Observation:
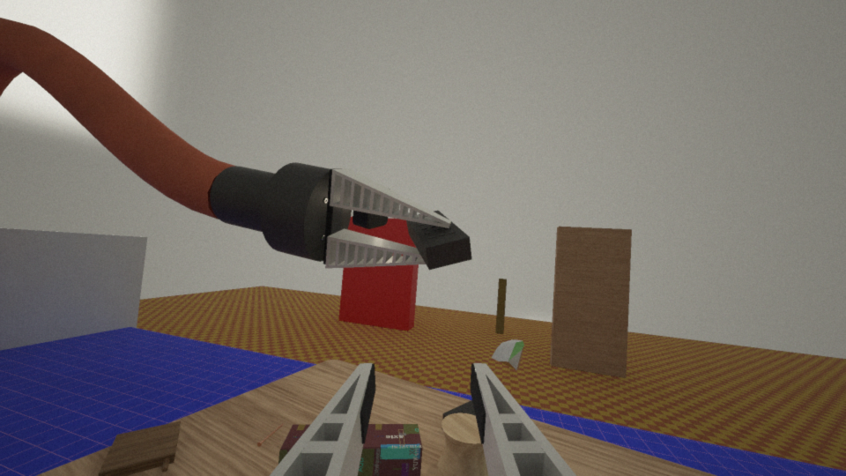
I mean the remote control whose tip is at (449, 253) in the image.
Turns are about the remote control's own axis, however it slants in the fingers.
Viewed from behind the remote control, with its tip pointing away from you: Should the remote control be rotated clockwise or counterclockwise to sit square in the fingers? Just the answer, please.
counterclockwise
